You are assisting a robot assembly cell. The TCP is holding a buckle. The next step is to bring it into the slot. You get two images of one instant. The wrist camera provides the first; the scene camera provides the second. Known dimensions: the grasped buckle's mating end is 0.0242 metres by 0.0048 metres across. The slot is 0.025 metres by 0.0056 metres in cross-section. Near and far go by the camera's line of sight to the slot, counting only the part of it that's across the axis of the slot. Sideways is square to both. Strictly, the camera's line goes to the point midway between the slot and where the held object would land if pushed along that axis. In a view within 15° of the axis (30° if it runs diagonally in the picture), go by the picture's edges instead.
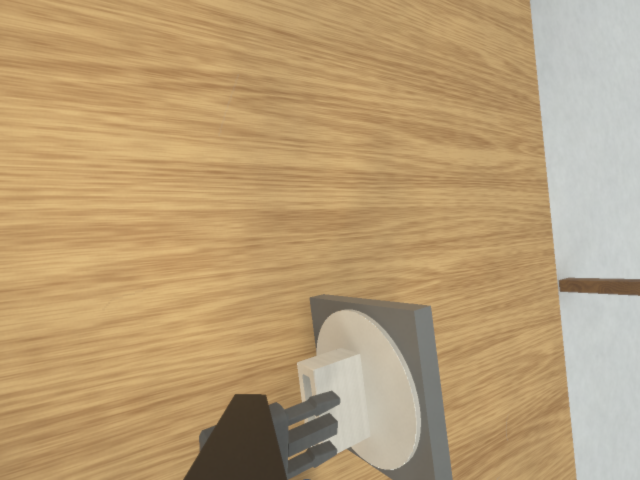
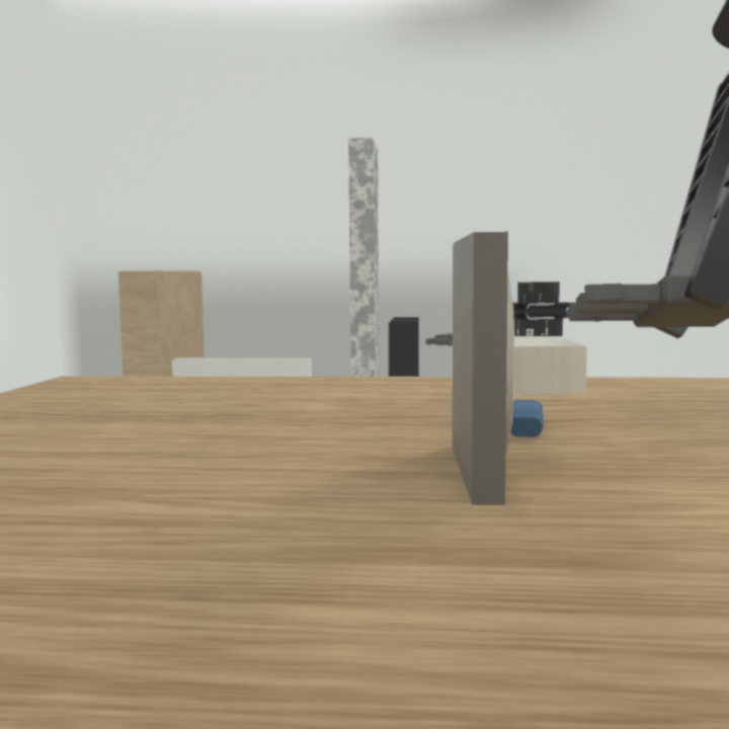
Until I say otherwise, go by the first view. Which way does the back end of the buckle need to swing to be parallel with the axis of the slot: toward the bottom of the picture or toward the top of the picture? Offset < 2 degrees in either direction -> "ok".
ok
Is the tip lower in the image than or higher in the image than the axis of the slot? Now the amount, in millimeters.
lower, 6.9 mm
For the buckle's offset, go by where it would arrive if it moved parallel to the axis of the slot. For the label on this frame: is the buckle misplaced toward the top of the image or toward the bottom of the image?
Bottom
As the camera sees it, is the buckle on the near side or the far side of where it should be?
the near side
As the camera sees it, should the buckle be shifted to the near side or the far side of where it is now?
the far side
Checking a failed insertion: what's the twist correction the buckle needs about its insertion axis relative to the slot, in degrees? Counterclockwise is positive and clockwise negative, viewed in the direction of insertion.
17°
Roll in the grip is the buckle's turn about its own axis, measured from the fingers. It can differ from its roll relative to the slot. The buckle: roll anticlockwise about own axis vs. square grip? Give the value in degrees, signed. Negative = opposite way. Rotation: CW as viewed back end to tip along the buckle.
0
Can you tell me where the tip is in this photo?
(334, 422)
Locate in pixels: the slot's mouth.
(310, 409)
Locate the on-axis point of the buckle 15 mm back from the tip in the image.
(294, 441)
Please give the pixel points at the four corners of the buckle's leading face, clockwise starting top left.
(331, 389), (340, 398), (337, 455), (328, 445)
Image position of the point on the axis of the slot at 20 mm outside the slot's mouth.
(259, 430)
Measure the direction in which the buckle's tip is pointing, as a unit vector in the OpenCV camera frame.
[0.83, -0.11, 0.54]
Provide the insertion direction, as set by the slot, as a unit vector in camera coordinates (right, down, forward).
[0.83, -0.11, 0.54]
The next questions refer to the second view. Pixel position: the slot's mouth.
(572, 363)
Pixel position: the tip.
(577, 303)
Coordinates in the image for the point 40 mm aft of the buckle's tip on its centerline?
(725, 302)
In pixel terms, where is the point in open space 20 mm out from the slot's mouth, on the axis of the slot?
(645, 362)
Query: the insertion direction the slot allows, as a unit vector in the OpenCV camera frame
[-1.00, 0.00, 0.04]
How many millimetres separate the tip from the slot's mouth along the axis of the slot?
0.6 mm
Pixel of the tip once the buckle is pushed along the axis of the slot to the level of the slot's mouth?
(575, 303)
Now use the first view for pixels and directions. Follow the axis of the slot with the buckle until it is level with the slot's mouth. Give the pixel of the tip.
(335, 422)
